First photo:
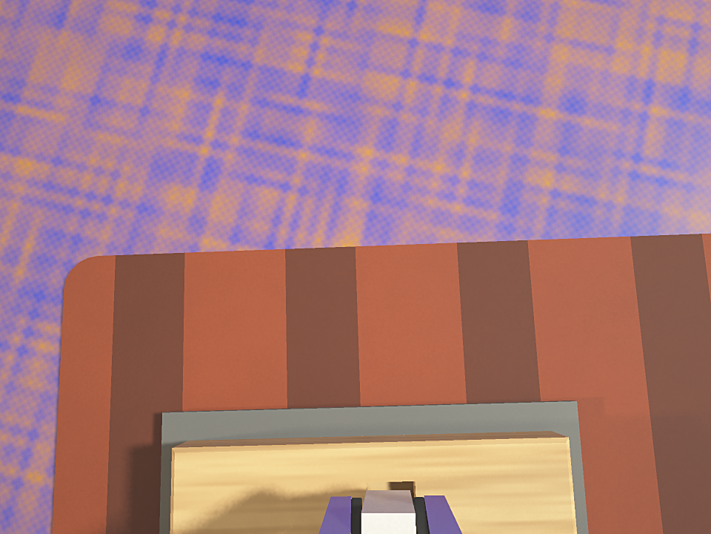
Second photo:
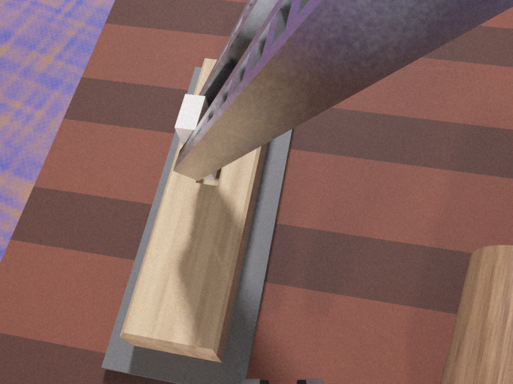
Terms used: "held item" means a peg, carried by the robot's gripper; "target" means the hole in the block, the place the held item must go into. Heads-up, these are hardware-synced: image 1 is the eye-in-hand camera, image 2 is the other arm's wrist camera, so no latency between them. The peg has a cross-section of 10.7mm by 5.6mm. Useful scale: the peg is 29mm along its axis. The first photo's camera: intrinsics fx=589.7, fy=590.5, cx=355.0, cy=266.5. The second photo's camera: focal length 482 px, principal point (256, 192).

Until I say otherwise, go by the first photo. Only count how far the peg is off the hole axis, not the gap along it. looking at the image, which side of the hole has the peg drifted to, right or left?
left
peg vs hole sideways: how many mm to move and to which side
0.9 mm, right
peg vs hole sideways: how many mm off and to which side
0.9 mm, left
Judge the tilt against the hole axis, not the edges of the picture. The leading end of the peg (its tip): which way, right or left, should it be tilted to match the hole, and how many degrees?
Left, 2°
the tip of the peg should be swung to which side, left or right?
left
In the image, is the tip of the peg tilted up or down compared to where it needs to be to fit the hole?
down
